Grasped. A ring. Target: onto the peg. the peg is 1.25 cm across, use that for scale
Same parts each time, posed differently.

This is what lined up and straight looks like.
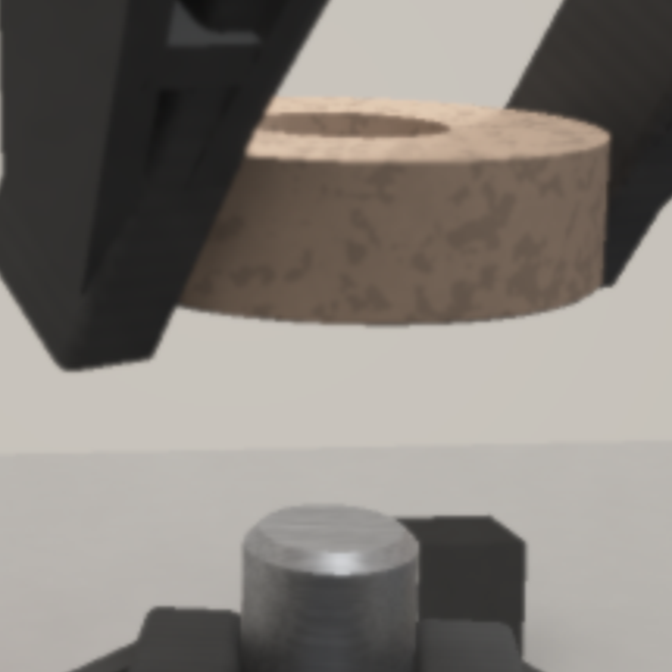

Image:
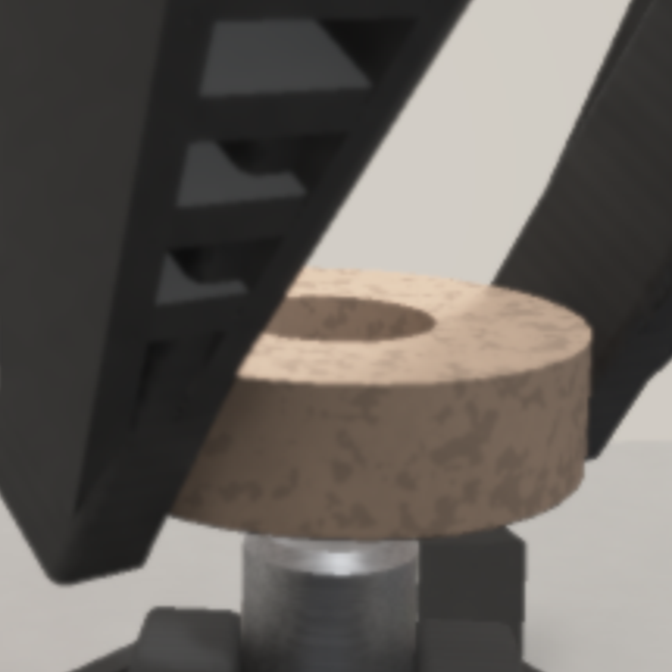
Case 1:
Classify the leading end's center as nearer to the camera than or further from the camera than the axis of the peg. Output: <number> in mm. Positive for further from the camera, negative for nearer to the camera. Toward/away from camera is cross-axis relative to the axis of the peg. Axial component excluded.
1

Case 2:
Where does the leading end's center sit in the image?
[328, 457]

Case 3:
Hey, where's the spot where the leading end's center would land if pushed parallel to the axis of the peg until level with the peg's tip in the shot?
[325, 524]

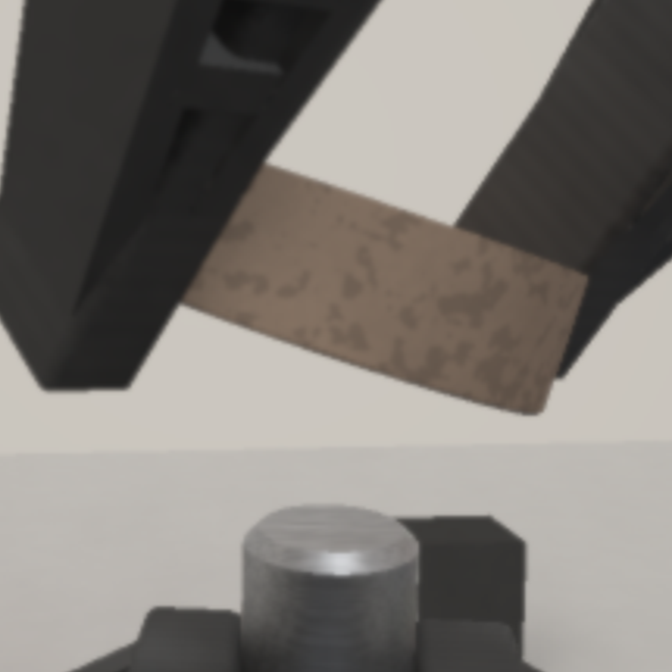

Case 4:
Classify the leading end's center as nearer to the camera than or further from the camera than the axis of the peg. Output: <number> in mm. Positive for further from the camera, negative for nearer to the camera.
1

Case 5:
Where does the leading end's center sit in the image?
[298, 331]

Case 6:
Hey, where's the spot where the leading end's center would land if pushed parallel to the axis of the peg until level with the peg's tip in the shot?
[292, 520]

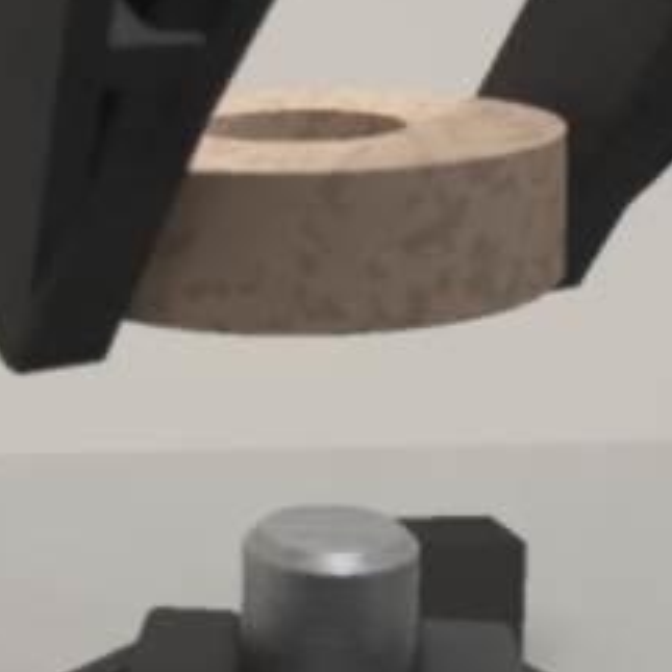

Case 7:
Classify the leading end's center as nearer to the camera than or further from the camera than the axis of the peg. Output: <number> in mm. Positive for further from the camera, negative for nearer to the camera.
-1

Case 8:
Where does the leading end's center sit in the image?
[302, 269]

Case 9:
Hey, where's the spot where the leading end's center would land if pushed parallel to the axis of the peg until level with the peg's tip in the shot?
[294, 530]

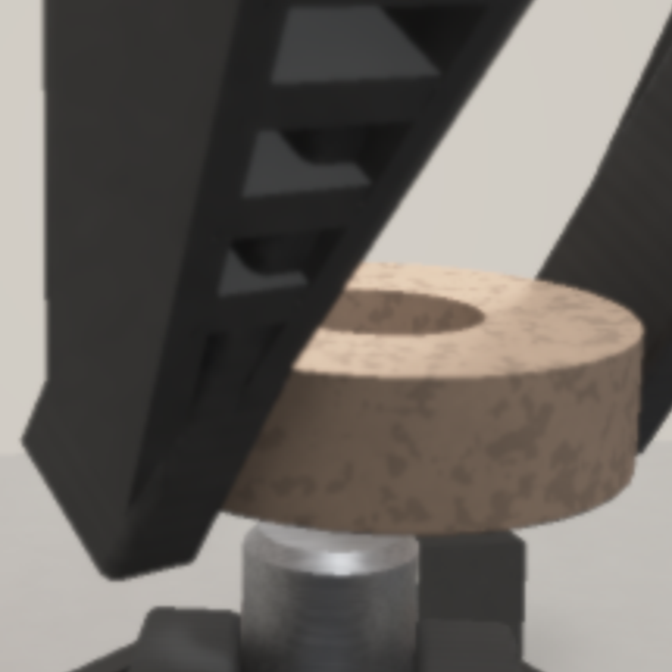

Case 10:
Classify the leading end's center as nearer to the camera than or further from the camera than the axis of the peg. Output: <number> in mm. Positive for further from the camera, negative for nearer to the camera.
0

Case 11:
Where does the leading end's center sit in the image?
[375, 451]

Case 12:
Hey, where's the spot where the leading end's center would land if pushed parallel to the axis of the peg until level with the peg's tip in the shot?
[372, 530]
